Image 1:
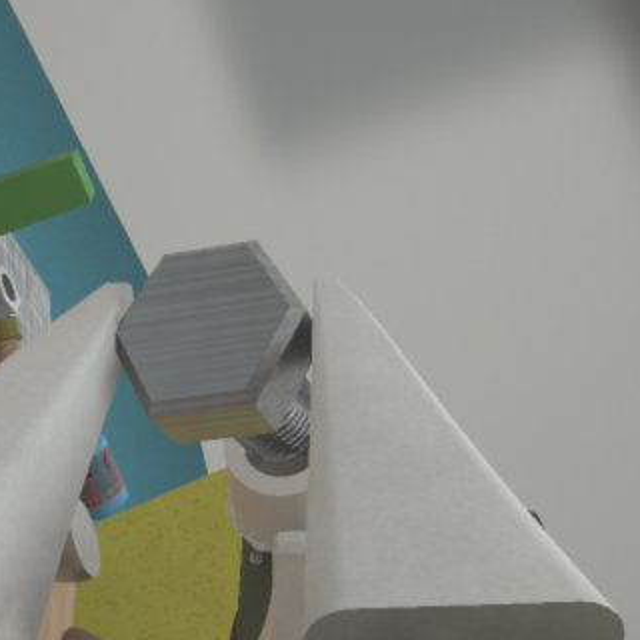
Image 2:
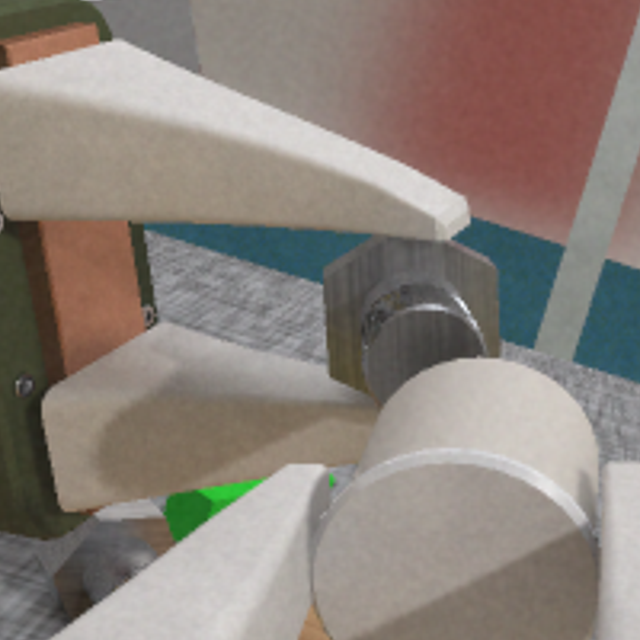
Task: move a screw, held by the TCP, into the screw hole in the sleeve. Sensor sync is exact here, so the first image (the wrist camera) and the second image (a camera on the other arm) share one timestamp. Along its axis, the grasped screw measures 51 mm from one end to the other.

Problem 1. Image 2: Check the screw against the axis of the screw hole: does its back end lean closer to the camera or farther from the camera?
farther
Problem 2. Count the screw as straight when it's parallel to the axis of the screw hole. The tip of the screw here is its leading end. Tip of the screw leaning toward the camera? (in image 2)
Yes
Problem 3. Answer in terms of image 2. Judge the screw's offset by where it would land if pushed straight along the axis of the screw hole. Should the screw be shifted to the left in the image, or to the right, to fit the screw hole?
It should be shifted to the right.
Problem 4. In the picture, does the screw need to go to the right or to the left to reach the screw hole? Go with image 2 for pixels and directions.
It needs to go to the right.
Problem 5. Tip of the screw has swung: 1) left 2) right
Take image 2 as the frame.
2
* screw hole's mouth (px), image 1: (282, 438)
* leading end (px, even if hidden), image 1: (278, 417)
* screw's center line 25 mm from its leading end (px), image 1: (245, 375)
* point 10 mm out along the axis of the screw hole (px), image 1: (280, 416)
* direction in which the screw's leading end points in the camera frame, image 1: [0.20, 0.60, 0.78]
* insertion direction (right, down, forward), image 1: [0.01, 0.78, 0.62]
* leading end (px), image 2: (427, 366)
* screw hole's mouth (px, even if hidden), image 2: (484, 461)
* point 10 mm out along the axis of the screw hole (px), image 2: (492, 426)
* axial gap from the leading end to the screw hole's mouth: 28 mm
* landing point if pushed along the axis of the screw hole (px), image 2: (394, 457)
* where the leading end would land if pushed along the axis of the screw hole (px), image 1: (284, 482)
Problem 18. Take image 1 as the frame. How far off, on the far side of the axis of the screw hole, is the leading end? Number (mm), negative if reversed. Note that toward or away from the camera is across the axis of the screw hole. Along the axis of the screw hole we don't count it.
-12
